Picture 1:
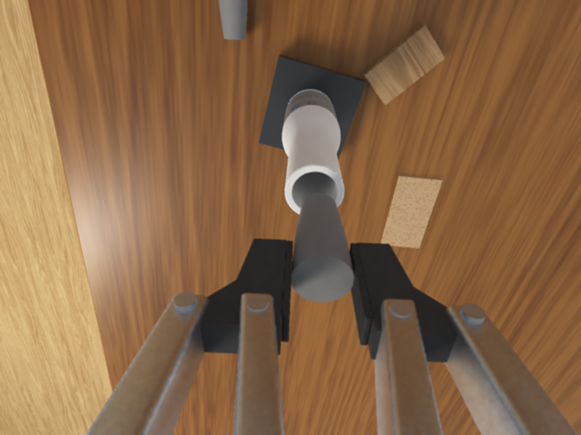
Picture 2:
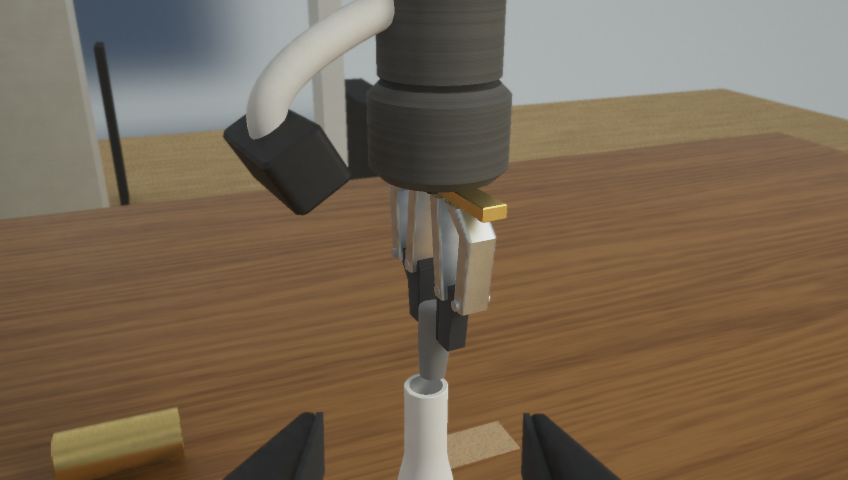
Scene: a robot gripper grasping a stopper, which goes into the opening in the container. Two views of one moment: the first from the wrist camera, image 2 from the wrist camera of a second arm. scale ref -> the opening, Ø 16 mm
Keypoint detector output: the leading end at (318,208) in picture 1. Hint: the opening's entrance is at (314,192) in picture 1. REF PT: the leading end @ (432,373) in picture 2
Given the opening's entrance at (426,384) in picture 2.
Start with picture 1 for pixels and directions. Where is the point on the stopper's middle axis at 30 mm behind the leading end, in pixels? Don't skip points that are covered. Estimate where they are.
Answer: (321,267)

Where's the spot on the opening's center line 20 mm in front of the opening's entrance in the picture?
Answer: (316,222)

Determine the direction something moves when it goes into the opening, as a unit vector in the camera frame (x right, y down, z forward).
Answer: [0.03, -0.51, 0.86]

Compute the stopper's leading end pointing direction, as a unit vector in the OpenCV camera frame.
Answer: [0.04, -0.55, 0.84]

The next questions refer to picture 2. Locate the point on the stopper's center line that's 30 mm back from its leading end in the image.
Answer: (435,317)

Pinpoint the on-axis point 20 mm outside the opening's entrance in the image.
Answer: (426,348)

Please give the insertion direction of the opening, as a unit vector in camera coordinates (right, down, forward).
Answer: [0.00, 0.92, 0.39]

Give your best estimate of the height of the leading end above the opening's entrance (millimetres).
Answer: 4.2 mm

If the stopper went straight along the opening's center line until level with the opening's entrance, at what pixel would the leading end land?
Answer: (432,380)

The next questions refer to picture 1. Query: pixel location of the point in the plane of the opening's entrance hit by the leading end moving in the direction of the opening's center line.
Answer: (318,203)

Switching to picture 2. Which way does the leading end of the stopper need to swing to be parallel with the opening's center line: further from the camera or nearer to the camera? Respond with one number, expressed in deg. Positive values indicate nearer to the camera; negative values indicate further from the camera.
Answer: -1

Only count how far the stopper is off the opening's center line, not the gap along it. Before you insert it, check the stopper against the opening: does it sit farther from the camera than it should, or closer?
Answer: Farther

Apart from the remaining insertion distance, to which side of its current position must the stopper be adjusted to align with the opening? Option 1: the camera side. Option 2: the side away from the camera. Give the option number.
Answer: 1

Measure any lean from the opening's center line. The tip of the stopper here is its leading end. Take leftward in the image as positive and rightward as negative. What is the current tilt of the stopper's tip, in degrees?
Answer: 3°

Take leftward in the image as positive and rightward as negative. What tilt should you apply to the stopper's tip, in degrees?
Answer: -3°

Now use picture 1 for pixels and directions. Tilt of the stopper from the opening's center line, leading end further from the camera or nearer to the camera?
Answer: nearer

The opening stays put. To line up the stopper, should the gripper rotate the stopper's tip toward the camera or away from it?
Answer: Rotate the tip 3° away from the camera.
